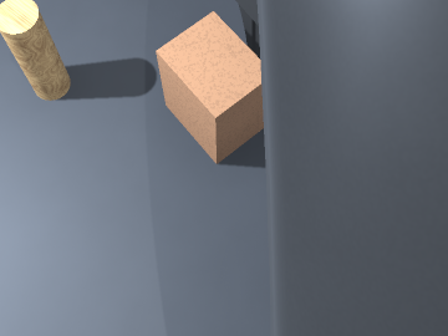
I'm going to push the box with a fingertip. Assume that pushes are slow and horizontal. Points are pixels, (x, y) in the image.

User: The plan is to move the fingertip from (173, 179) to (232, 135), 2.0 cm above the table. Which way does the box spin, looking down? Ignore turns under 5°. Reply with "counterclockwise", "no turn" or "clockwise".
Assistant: counterclockwise
